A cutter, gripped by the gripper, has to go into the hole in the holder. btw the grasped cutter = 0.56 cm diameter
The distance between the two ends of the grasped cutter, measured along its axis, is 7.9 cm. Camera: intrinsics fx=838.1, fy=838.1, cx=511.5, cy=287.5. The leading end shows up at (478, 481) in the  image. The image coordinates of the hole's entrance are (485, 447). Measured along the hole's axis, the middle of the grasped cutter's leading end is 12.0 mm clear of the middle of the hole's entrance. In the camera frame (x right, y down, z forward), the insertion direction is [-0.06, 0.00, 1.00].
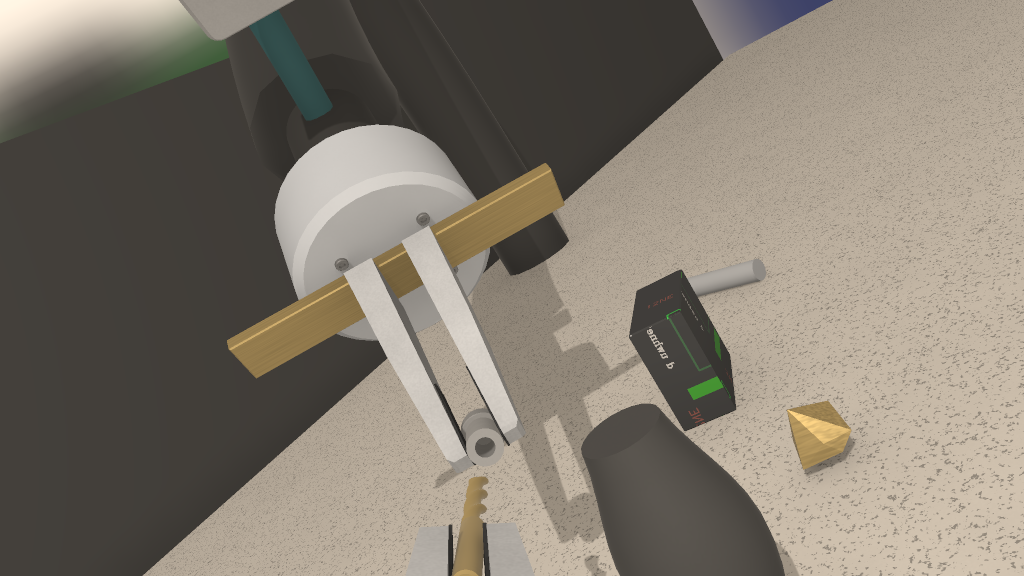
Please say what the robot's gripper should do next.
Swing the cutter's back end 3 degrees right, pivoting on its leading end. Shift the cutter 2.2 mm right and 6.9 mm toward the top of the picture. Then slide it straight in.
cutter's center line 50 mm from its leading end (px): (471, 536)
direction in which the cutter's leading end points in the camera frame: [-0.01, 0.00, 1.00]
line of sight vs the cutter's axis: 13 degrees
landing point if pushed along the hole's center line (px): (477, 471)
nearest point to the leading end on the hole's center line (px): (486, 455)
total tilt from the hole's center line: 3 degrees
